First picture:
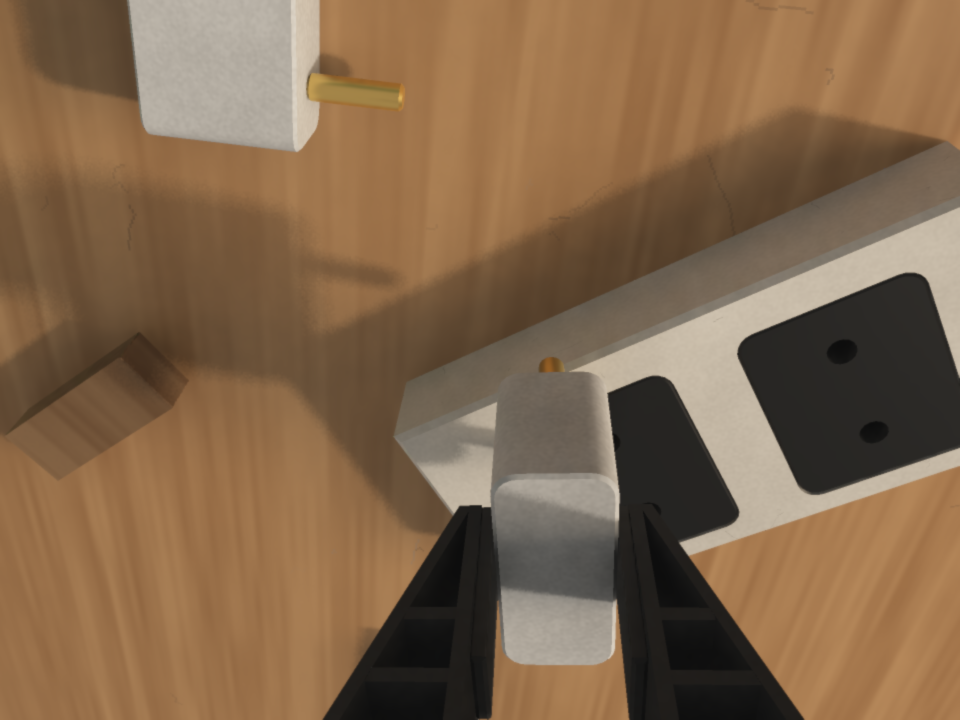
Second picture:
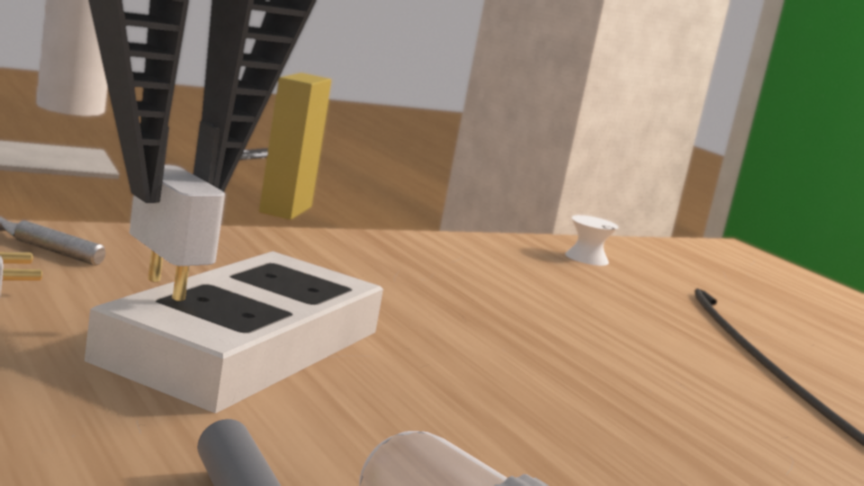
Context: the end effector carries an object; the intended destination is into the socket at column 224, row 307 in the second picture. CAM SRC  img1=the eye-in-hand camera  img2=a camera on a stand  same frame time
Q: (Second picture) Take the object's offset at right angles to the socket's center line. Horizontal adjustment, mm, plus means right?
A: 21 mm
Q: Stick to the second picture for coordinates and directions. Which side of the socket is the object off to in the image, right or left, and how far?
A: Left, 21 mm
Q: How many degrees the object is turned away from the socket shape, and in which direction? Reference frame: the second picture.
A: 26° clockwise
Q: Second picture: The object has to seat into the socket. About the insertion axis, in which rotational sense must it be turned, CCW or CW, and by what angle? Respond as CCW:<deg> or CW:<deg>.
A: CCW:26
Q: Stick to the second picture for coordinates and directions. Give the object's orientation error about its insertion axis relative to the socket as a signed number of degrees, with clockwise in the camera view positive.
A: 26°
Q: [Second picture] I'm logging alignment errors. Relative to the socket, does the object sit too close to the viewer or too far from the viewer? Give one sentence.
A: It sits too far from the viewer.
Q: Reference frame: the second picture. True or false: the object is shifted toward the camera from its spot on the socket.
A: False
